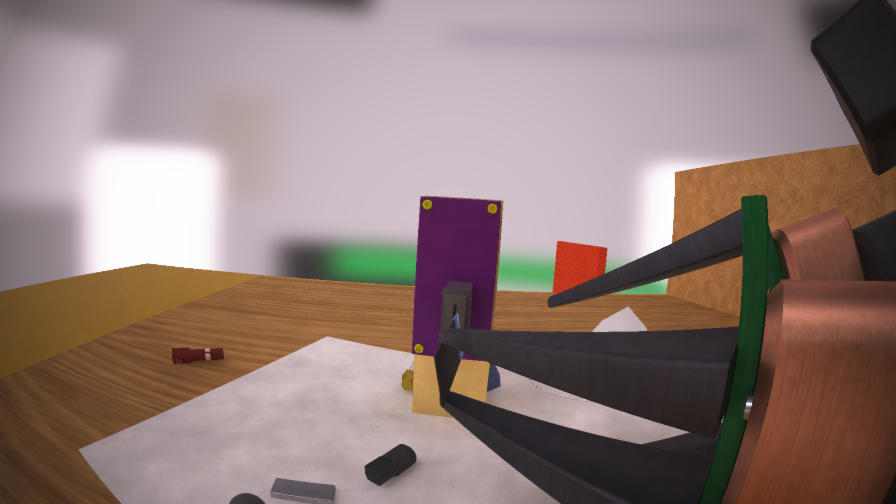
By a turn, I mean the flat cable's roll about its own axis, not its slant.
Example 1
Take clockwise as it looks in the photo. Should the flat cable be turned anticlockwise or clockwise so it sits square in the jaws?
clockwise
